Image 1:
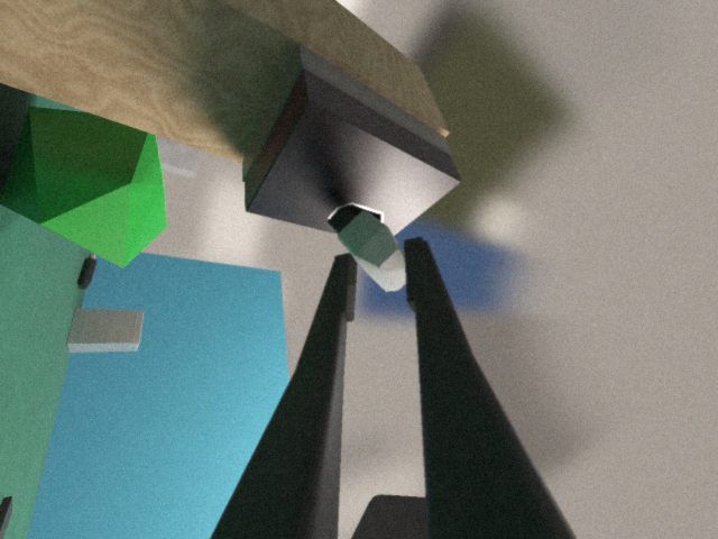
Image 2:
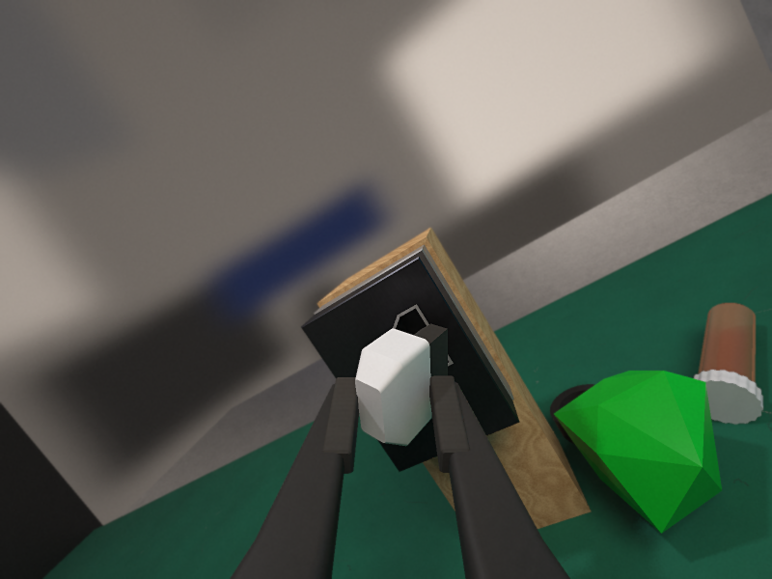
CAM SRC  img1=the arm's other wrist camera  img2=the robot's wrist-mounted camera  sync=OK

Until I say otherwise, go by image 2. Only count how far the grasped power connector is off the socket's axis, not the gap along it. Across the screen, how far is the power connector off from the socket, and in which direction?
5.2 mm to the right
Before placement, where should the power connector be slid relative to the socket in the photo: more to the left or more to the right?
It should be slid more to the left.
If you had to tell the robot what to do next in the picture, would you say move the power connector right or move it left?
I'd say move it left.
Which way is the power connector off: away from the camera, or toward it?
away
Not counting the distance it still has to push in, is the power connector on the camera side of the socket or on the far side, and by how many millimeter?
On the far side, 0.9 mm.
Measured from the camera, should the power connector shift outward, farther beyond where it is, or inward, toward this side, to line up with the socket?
Inward
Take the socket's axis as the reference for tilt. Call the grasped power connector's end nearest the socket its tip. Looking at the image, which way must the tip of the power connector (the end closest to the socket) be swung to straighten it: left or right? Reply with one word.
left
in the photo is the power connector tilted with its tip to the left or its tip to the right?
right
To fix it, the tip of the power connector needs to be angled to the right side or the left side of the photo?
It needs to be angled to the left side.
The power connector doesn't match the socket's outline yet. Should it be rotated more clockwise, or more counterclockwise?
It should be rotated more counterclockwise.
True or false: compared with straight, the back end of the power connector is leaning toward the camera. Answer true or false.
false
